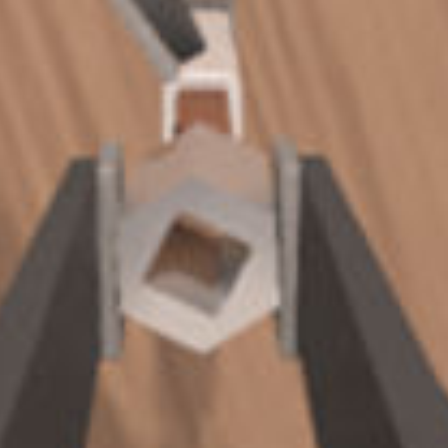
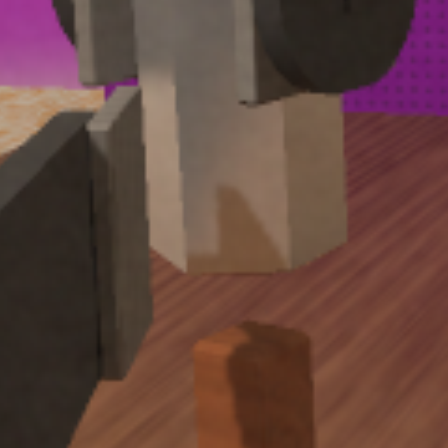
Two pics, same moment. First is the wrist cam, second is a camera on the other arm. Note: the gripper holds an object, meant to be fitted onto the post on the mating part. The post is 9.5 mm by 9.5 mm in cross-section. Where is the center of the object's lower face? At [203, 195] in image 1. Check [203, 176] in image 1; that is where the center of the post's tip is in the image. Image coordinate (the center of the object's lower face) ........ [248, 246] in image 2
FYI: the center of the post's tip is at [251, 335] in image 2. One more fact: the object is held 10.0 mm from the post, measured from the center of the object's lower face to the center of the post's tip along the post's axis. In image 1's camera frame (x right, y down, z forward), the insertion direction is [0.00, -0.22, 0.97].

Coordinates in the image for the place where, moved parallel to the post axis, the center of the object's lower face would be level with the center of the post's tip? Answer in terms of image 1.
[202, 176]

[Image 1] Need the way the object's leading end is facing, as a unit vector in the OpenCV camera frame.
[0.02, -0.18, 0.98]

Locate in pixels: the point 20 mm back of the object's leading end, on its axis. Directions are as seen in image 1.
[200, 231]

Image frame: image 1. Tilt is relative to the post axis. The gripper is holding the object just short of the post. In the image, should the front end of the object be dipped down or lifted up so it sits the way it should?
up

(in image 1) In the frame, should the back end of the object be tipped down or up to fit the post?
down

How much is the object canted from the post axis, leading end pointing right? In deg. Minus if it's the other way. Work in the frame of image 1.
1

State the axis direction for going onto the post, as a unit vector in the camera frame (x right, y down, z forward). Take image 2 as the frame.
[0.02, 0.98, 0.18]

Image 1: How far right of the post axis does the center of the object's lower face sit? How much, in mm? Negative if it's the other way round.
0

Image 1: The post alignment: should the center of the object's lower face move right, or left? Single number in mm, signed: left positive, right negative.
0

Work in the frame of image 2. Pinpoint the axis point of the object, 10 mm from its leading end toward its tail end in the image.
[244, 156]

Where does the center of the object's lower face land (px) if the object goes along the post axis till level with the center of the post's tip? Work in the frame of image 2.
[252, 335]

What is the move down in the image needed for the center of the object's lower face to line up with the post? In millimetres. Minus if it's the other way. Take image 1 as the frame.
0

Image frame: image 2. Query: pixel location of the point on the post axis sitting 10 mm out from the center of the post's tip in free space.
[247, 246]

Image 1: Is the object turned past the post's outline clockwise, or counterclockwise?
clockwise

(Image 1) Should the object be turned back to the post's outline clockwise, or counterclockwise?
counterclockwise
